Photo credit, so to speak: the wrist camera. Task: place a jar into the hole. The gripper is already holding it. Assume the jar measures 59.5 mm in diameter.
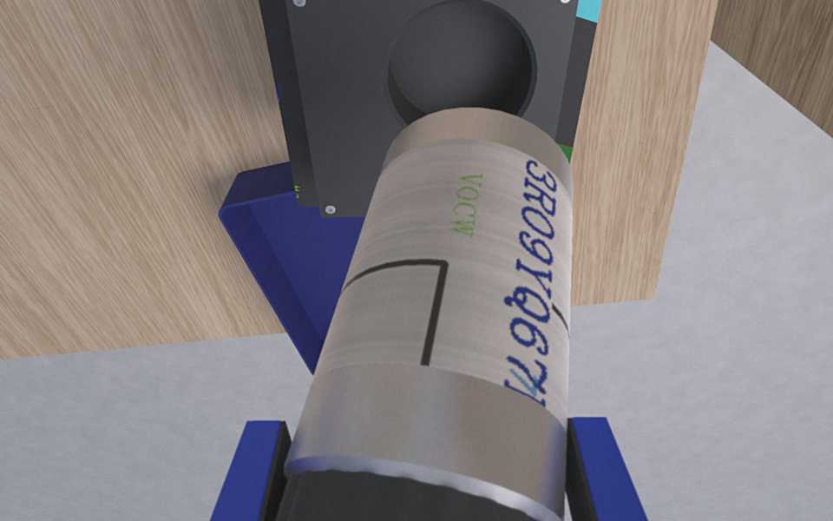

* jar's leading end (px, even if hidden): (476, 181)
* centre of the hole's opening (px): (459, 81)
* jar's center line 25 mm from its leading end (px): (465, 241)
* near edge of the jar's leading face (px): (461, 109)
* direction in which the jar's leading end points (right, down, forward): [0.19, -0.79, 0.58]
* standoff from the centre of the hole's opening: 74 mm
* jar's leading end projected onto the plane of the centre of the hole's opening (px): (461, 87)

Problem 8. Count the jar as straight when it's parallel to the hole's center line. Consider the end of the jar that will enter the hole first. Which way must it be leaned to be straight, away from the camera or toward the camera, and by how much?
Away from the camera, 11°

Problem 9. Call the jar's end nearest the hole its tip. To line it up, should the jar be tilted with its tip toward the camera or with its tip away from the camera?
Tilt it 11° with its tip away from the camera.

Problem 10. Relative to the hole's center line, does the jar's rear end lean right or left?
left

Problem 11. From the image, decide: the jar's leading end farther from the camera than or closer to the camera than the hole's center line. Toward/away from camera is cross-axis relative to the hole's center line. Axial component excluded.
farther
